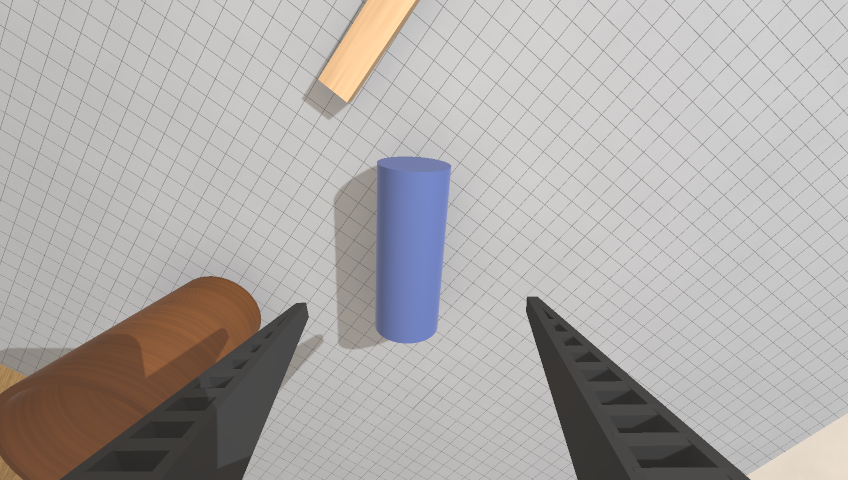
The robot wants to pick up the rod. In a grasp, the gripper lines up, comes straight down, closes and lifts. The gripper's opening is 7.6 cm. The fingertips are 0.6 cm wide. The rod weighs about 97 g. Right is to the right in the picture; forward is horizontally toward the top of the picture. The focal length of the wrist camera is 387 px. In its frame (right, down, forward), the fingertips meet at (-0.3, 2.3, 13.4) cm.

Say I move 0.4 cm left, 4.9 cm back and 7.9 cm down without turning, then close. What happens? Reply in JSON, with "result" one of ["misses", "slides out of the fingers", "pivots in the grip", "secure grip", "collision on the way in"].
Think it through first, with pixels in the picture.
Open fingertips: (352, 307) and (481, 304)
Their height above the table: 2.1 cm
Way in: clear.
The fingers overlap it by 1.7 cm from their tips.
Width at the pads: 3.7 cm
Once gripped, the pads press on it about 10° from head-on.
Weight: about 97 g
Center of mass: (409, 250), 3.5 cm horizontally from the middle of where it's gripped
The pads can hold that.
Answer: {"result": "secure grip"}

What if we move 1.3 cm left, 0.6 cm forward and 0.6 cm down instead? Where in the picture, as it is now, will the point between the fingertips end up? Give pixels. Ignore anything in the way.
(379, 282)

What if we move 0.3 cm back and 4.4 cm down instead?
(420, 260)

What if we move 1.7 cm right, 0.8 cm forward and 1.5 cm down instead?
(463, 267)

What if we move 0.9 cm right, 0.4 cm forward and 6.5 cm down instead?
(439, 230)

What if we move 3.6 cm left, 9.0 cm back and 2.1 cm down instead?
(346, 439)

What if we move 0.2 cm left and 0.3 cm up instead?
(408, 312)

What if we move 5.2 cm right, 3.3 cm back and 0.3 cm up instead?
(558, 389)

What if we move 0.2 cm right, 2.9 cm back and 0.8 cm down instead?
(421, 358)
